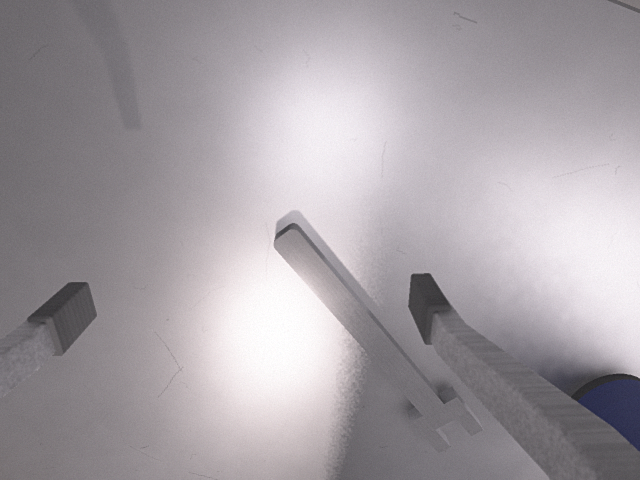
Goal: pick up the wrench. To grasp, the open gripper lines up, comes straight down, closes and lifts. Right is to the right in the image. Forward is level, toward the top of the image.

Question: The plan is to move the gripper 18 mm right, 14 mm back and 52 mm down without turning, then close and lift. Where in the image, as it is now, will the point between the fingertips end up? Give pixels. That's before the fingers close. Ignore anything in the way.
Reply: (307, 264)

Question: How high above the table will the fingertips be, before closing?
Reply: 11 mm

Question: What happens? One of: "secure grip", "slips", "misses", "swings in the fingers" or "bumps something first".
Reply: misses
